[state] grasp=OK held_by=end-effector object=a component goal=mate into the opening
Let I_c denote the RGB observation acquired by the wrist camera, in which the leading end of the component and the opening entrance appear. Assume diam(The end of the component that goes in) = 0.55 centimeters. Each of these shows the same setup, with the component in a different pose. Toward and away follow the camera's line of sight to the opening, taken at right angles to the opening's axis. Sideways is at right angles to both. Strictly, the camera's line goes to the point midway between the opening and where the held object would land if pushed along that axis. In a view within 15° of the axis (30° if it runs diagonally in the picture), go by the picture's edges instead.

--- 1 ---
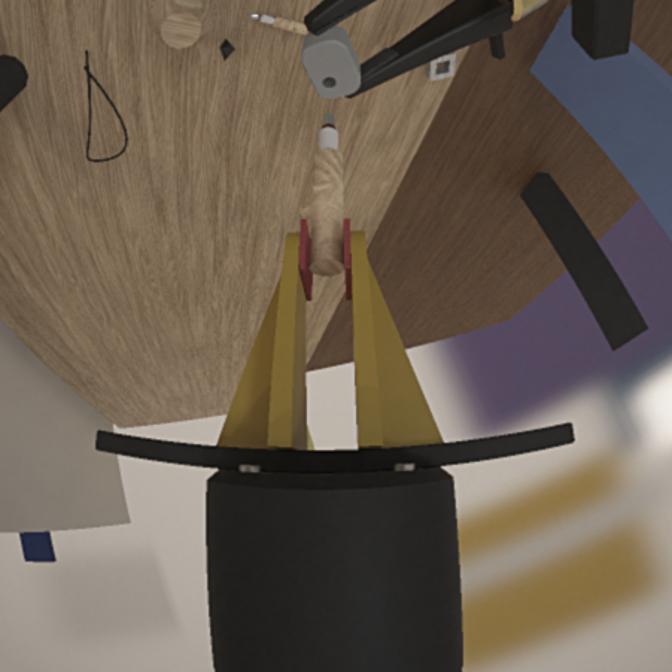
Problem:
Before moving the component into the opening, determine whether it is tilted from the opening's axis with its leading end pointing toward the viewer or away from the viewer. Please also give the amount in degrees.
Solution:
0.0 degrees
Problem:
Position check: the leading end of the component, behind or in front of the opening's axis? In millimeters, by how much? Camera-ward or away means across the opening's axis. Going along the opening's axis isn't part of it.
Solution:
1.5 mm in front
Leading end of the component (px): (328, 117)
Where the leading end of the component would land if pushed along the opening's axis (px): (329, 80)
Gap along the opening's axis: 27.4 mm

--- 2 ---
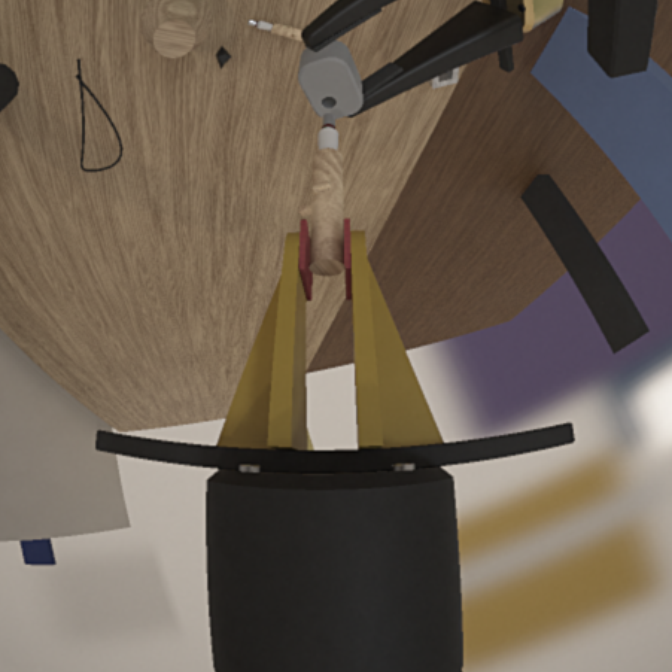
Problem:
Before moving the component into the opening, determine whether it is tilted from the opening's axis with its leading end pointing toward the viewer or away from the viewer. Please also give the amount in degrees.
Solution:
0.0 degrees
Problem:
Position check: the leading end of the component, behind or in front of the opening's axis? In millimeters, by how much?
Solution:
0.0 mm
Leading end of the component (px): (328, 117)
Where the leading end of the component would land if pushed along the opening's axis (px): (329, 102)
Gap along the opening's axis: 10.2 mm

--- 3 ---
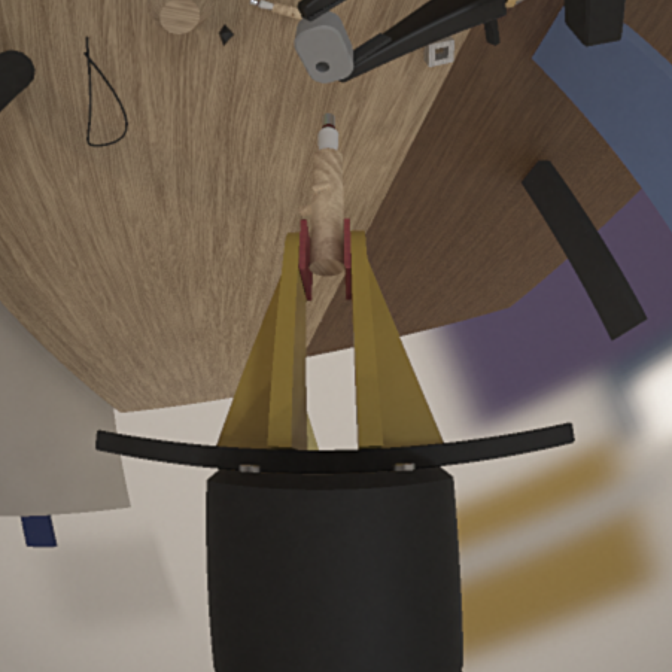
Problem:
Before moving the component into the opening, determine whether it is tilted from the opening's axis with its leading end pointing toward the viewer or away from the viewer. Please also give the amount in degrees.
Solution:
2.1 degrees away
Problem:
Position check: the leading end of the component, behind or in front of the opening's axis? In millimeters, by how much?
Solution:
0.7 mm behind
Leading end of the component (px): (328, 117)
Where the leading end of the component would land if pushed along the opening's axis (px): (330, 68)
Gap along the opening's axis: 35.4 mm

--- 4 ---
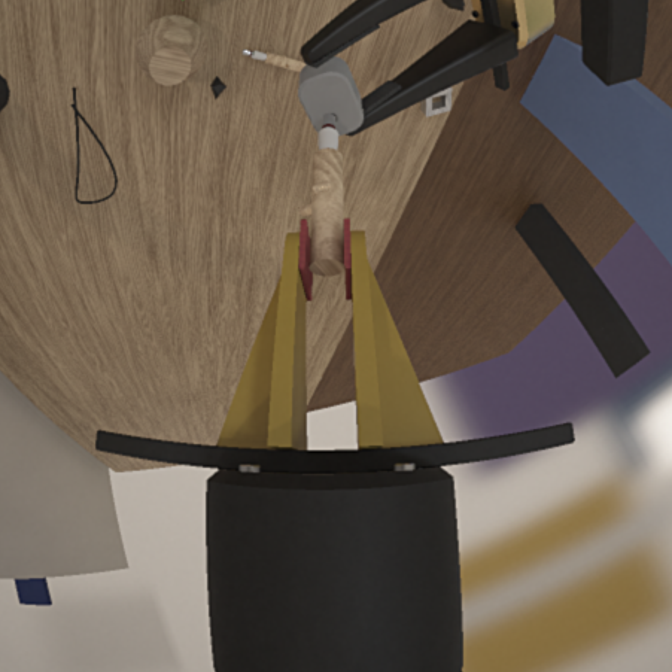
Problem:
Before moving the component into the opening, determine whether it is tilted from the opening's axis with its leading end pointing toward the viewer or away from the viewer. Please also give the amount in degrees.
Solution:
5.5 degrees toward
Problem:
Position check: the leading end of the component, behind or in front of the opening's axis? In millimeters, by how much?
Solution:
3.7 mm in front
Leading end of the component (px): (328, 117)
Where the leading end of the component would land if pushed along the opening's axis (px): (328, 112)
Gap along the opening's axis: 4.2 mm

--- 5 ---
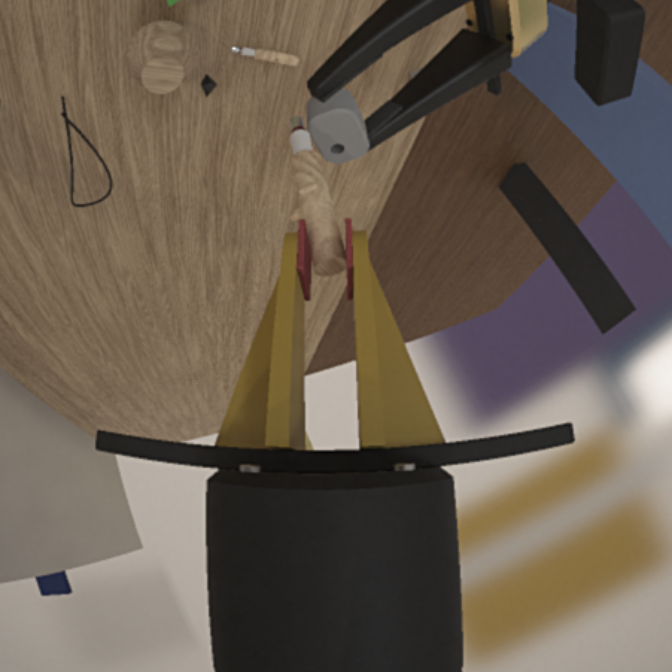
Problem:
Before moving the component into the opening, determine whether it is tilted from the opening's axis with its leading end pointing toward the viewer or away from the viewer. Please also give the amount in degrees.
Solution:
0.2 degrees toward
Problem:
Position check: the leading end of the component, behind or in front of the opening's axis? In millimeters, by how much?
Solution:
19.5 mm in front
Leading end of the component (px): (295, 120)
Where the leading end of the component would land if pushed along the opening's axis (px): (295, 119)
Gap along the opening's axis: 0.5 mm

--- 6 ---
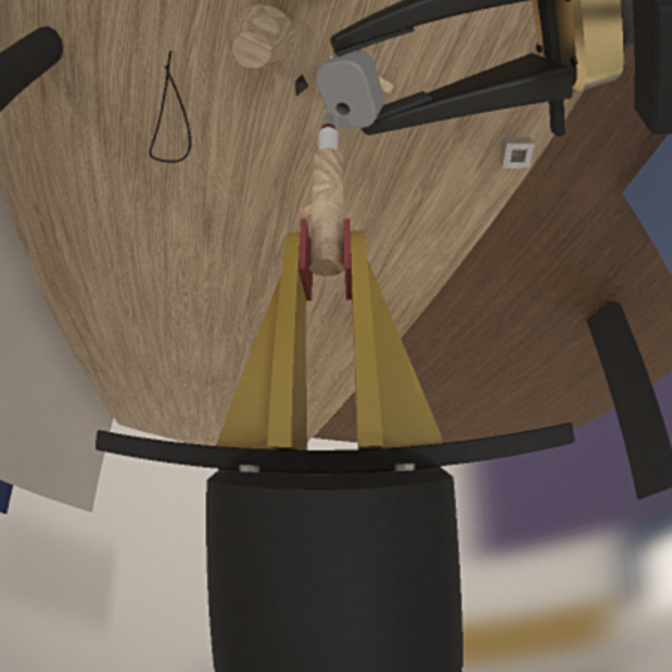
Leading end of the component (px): (328, 117)
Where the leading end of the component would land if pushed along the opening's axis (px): (336, 108)
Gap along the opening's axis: 9.3 mm

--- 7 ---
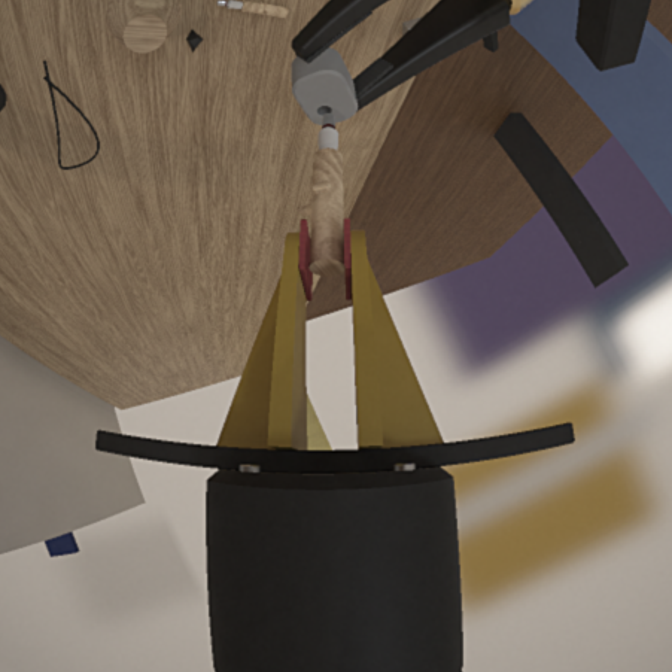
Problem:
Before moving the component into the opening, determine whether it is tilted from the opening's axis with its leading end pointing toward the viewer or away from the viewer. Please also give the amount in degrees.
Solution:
8.2 degrees away
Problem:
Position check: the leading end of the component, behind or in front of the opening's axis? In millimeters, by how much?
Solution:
2.7 mm in front
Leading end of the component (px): (328, 117)
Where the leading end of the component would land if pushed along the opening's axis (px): (327, 106)
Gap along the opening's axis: 6.6 mm

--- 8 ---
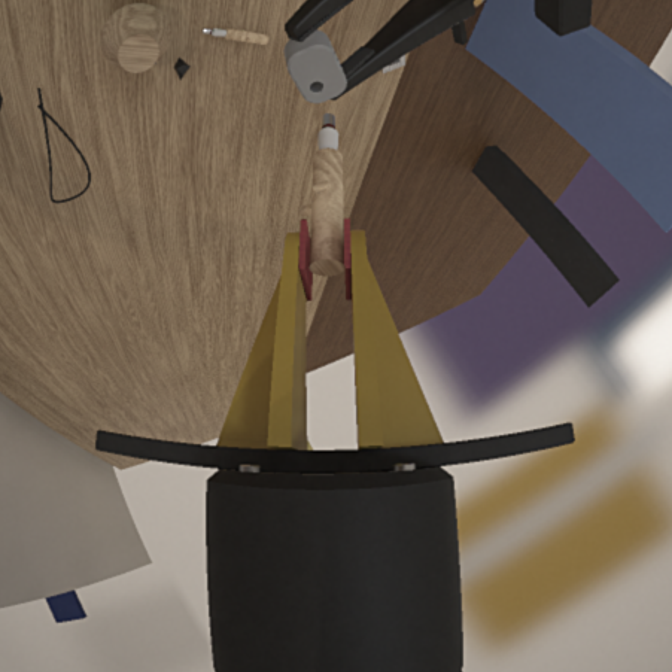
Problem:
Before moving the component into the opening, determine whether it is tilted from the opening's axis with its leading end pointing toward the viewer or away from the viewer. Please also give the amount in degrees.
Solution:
2.1 degrees away
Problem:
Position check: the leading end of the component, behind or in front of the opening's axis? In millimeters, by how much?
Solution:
3.3 mm in front
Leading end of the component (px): (328, 117)
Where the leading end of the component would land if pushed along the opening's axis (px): (318, 81)
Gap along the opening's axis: 27.6 mm
